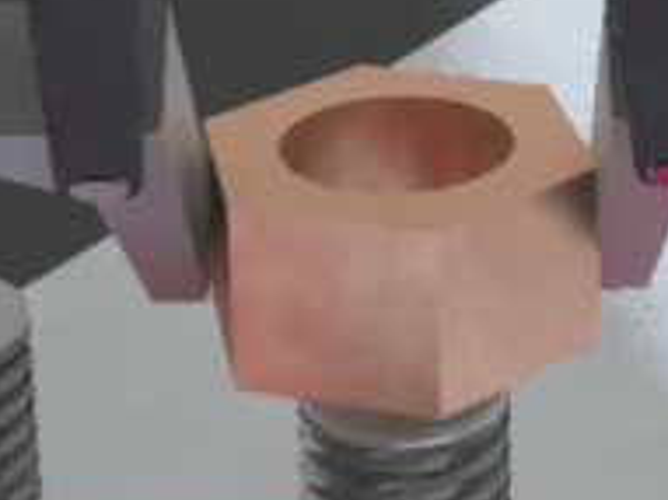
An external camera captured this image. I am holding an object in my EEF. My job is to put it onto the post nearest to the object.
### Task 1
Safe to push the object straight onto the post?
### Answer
Yes. It's lined up and straight, so push it straight on.
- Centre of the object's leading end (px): (401, 318)
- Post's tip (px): (402, 381)
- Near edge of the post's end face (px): (404, 434)
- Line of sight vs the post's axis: 61 degrees
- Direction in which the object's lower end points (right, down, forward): [0.01, 0.97, 0.24]
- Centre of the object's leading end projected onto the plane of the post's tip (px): (402, 383)
